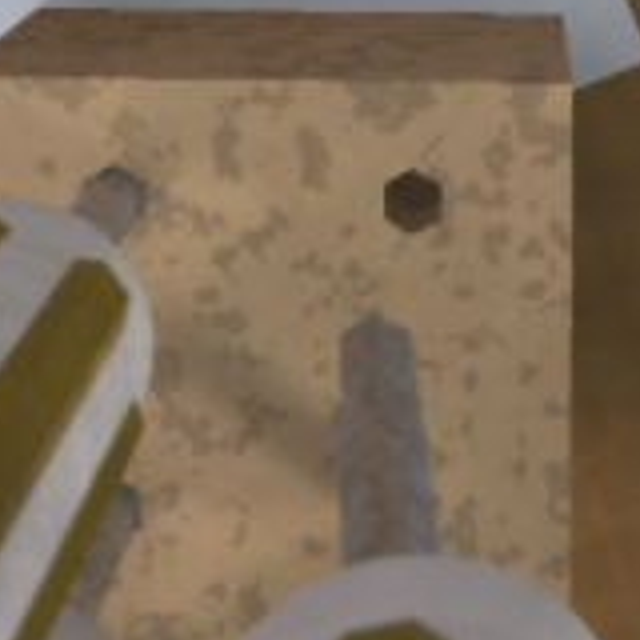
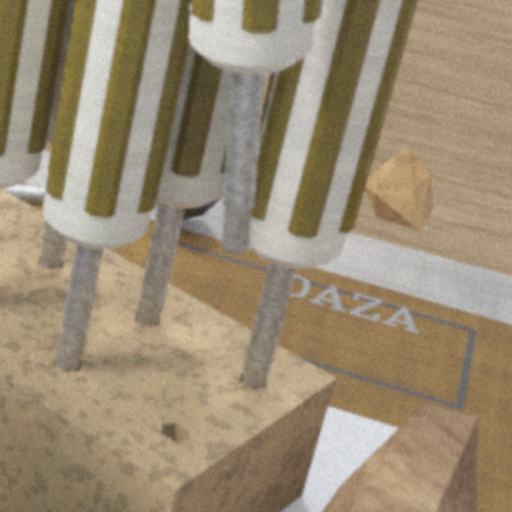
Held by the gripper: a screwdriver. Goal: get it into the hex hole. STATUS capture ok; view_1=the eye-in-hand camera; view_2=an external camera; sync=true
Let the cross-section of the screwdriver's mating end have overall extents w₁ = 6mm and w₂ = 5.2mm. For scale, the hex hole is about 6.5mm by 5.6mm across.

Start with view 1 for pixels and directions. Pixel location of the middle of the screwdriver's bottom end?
(374, 349)
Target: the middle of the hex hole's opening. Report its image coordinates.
(411, 202)
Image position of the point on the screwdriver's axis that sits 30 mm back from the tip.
(396, 592)
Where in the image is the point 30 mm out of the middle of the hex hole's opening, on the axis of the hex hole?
(392, 311)
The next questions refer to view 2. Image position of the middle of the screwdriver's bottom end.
(235, 247)
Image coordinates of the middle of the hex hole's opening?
(175, 431)
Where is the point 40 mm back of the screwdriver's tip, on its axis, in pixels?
(249, 64)
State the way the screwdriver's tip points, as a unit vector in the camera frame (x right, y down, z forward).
[0.01, 0.86, 0.52]
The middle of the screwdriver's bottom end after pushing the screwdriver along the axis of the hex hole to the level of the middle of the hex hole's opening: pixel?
(189, 438)
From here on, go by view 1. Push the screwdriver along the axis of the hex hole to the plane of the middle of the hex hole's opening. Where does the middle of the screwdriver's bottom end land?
(410, 167)
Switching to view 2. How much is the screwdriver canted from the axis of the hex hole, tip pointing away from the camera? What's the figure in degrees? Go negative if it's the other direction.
3
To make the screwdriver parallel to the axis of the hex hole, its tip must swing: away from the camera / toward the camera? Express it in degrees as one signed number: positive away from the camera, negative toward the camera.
-3
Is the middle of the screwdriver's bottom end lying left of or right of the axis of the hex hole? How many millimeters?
Right, 3.1 mm
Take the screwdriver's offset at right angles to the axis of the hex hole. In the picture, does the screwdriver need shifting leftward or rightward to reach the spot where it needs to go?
It needs shifting leftward.
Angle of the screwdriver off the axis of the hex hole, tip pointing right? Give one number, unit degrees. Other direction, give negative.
8
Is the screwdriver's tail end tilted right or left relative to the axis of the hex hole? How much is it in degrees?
Left, 8°
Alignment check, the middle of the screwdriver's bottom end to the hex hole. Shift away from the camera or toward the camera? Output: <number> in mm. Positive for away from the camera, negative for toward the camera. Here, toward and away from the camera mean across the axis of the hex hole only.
1.5
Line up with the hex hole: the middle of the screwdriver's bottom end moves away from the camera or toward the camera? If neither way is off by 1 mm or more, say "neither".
Away
